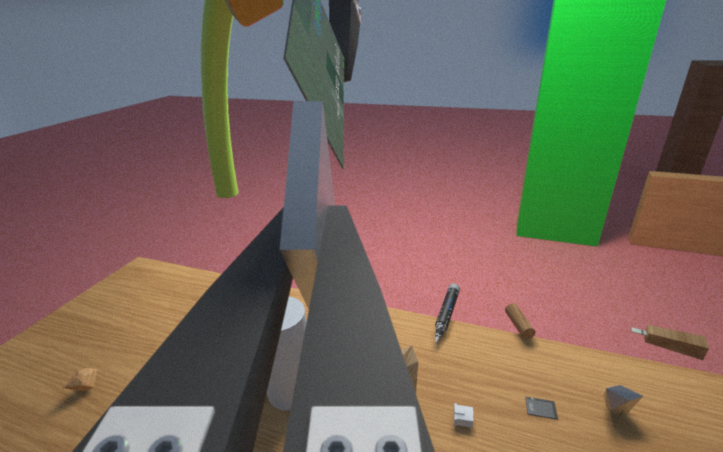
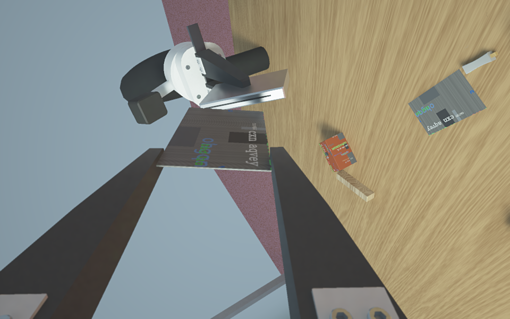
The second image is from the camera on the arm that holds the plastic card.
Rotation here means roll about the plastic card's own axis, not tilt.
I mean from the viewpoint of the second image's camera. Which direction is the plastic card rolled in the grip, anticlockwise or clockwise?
Clockwise

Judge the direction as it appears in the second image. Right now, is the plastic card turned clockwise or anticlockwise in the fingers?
Clockwise

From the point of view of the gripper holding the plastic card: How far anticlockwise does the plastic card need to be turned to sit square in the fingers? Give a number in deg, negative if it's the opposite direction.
4
